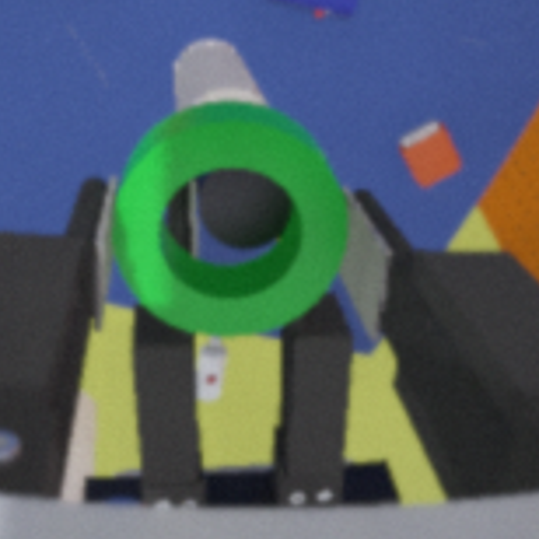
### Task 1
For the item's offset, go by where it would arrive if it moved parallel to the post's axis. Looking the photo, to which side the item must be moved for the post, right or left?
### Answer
Right
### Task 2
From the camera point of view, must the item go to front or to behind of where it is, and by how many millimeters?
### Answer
To behind, 2.2 mm
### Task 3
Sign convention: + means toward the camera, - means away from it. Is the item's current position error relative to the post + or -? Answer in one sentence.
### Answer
The error is +.
